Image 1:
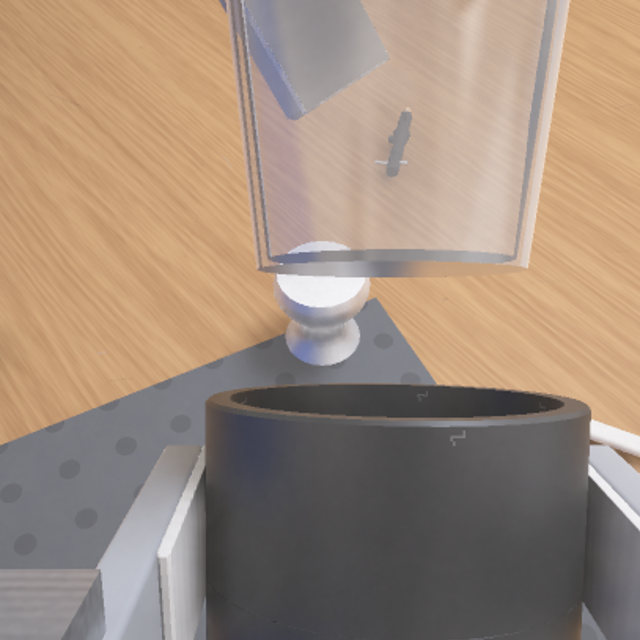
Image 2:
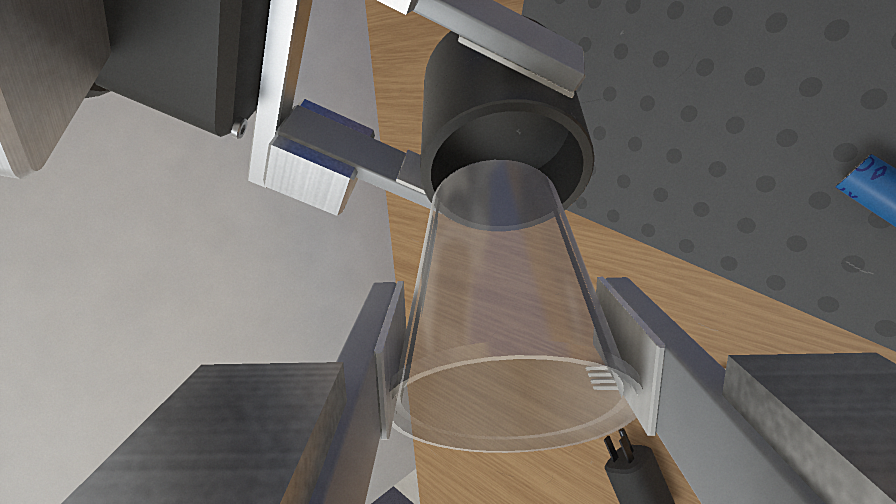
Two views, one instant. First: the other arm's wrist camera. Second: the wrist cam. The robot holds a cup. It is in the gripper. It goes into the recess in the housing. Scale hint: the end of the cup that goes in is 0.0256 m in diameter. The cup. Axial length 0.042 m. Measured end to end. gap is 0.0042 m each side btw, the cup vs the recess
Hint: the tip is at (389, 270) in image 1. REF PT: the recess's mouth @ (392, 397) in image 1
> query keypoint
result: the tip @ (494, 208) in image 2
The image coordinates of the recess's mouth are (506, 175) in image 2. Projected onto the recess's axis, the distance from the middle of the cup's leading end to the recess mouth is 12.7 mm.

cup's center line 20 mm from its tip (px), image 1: (393, 53)
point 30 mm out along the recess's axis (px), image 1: (398, 98)
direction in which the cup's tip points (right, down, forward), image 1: [-0.01, 0.99, 0.11]
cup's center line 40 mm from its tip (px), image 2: (509, 400)
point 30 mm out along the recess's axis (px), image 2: (519, 286)
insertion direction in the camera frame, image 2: [-0.01, -0.78, 0.63]
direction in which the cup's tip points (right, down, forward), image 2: [0.00, -0.78, 0.63]
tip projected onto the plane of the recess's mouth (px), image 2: (490, 166)
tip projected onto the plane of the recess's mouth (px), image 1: (387, 401)
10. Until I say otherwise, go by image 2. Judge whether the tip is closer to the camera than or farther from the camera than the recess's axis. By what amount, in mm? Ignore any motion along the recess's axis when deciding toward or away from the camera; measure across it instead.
closer, 3.2 mm
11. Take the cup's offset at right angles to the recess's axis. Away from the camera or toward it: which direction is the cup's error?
Toward the camera.
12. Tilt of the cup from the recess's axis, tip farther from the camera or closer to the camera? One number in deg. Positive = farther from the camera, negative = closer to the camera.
0.3
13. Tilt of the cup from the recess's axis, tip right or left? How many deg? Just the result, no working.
right, 0.4 deg
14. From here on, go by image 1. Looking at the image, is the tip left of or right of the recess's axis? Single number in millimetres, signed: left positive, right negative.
0.5
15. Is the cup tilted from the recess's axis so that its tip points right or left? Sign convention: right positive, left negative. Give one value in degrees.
0.0
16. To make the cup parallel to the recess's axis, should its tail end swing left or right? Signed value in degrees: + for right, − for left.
0.0
